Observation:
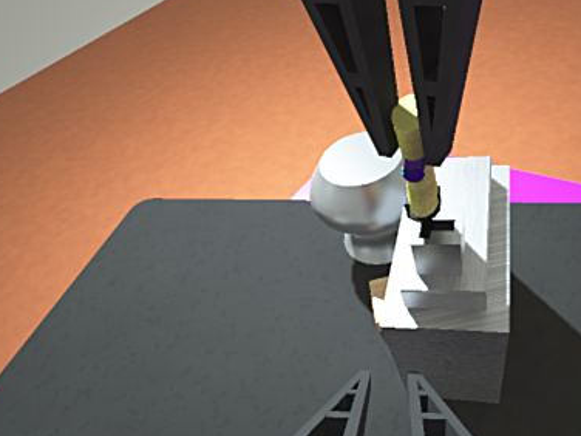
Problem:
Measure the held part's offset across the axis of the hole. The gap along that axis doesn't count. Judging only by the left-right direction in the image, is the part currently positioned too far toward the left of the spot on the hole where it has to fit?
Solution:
Yes

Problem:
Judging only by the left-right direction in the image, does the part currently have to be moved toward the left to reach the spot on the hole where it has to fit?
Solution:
No

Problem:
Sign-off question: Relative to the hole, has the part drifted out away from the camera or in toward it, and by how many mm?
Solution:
Out away from the camera, 2.4 mm
